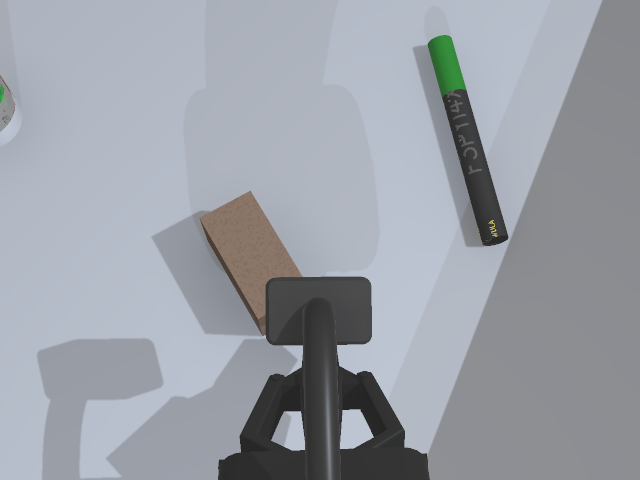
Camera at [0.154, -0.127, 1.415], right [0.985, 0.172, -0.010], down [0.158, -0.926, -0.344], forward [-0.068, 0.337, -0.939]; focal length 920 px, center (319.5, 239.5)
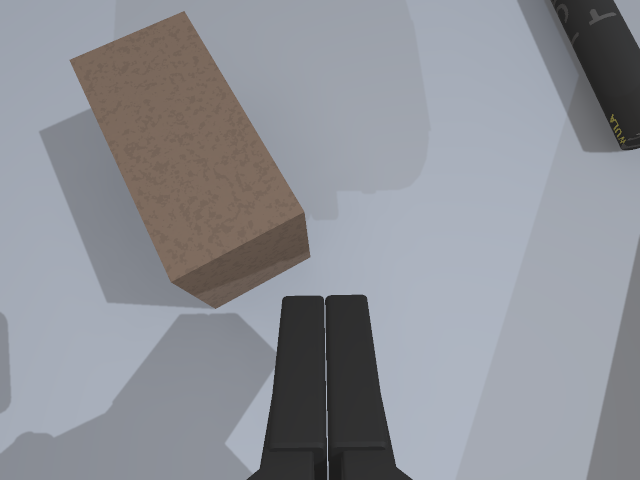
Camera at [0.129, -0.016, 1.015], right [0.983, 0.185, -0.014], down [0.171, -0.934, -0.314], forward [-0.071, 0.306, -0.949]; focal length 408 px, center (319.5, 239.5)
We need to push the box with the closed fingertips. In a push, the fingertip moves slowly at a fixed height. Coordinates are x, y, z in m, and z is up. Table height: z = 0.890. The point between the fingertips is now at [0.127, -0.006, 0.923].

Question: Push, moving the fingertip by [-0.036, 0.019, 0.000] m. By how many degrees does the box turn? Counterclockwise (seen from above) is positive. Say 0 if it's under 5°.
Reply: -16

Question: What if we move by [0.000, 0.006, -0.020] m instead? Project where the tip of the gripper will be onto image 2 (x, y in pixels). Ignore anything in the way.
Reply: [329, 314]

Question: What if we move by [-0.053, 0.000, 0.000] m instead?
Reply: [100, 285]

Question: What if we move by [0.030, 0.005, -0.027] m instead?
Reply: [430, 341]

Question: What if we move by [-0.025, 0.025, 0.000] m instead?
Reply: [242, 206]

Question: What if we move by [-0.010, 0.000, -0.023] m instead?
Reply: [289, 330]
